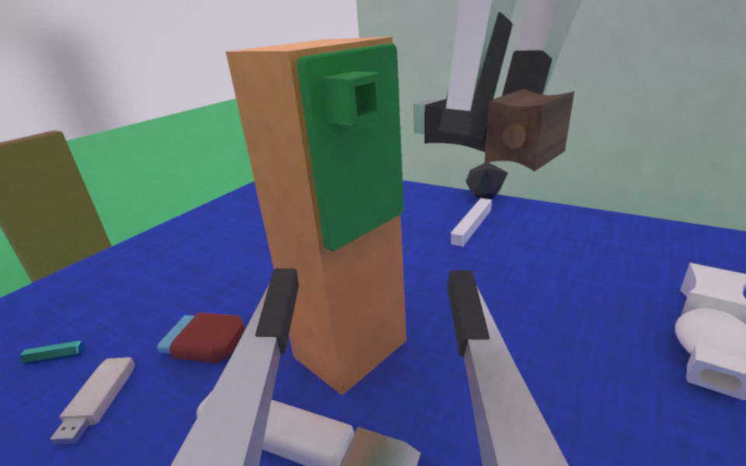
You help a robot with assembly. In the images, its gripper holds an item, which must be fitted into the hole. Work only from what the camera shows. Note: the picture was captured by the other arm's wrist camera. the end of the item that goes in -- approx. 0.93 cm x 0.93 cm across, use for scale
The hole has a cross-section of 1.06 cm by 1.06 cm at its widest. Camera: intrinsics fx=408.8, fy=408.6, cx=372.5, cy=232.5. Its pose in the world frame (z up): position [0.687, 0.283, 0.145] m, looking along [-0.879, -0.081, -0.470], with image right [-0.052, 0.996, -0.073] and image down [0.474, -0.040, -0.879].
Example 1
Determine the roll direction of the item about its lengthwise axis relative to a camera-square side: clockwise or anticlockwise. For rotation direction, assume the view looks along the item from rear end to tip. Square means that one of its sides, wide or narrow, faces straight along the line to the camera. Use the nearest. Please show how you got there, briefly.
Across its tip, its midline runs from (421, 102) to (421, 129)
Square to the camera, that would run from (423, 102) to (419, 129)
So it's rolled about 13° anticlockwise
=> anticlockwise

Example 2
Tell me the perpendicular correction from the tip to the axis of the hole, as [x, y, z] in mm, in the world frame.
[0.1, -0.1, 3.6]

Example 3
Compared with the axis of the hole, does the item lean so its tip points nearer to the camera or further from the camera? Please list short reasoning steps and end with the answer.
Tip at (421, 116)
30 mm back along its center line: (506, 125)
If it were straight, that would be at (504, 126)
The difference has a component of 1.9 px further from the camera
At about 1.59 px/mm, that's 1.9 / 1.59 = 1.2 mm
Its rear end leans asin(1.2 / 30) = 2° that way, so its tip points nearer to the camera
=> nearer

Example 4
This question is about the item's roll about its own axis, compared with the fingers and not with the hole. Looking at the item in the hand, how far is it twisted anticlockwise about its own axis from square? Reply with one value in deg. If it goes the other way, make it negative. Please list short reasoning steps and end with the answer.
Across its tip, its midline runs from (421, 102) to (421, 129)
Square in the fingers, that would run from (424, 102) to (418, 129)
So it's rolled about 22° anticlockwise
=> 22

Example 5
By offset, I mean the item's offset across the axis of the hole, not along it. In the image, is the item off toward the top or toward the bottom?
Bottom

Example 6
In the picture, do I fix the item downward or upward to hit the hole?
Fix it upward in the picture.

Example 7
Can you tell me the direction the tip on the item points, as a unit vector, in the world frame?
[-0.62, -0.78, 0.00]

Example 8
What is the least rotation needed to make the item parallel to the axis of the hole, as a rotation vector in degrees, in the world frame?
[0, 0, -2]

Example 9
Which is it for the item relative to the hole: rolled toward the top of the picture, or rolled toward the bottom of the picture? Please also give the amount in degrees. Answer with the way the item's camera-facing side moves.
up, 2 degrees

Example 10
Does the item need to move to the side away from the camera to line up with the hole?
No

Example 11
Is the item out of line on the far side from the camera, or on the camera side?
On the far side from the camera, 1.0 mm.

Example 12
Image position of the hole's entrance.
(366, 99)

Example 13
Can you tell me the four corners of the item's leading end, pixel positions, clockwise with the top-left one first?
(413, 104), (429, 100), (429, 126), (413, 132)

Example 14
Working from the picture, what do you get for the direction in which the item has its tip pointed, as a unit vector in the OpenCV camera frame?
[-0.75, -0.26, 0.61]

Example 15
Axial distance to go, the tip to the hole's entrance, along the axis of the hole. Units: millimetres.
25.4 mm

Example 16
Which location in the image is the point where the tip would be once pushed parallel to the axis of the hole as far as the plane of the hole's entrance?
(367, 109)
